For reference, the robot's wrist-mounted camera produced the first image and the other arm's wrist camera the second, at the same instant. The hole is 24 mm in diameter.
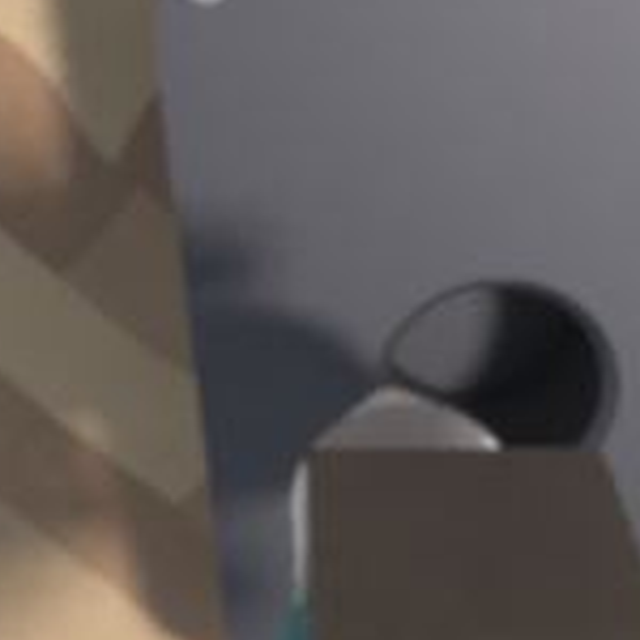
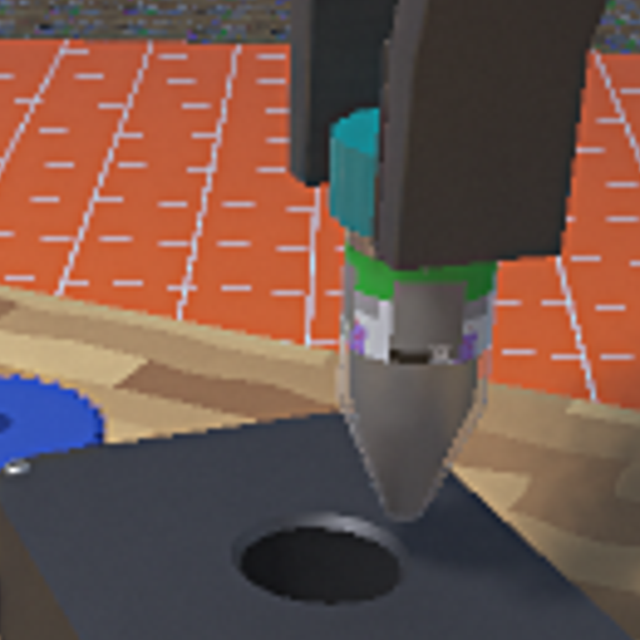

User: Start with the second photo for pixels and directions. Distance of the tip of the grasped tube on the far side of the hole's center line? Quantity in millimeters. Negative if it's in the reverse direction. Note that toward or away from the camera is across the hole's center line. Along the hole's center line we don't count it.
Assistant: 3
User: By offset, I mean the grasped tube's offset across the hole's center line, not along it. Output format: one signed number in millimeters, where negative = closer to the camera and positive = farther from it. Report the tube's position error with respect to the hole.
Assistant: 3
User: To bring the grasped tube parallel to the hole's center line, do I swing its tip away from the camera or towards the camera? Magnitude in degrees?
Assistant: 0°
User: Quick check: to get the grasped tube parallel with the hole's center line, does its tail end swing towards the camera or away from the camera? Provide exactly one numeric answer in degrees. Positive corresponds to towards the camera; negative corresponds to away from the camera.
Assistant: 0
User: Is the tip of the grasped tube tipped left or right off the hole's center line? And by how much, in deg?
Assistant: 0°
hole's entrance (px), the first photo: [494, 397]
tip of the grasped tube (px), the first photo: [390, 412]
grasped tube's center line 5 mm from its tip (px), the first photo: [393, 434]
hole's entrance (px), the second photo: [321, 557]
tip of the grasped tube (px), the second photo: [403, 513]
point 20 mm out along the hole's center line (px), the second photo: [328, 438]
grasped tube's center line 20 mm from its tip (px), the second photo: [411, 392]
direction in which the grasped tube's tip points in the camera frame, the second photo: [0.03, 0.91, 0.41]
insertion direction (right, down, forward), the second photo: [0.02, 0.91, 0.41]
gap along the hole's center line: 7 mm
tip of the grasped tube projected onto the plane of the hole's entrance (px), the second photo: [399, 554]
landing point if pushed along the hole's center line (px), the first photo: [386, 382]
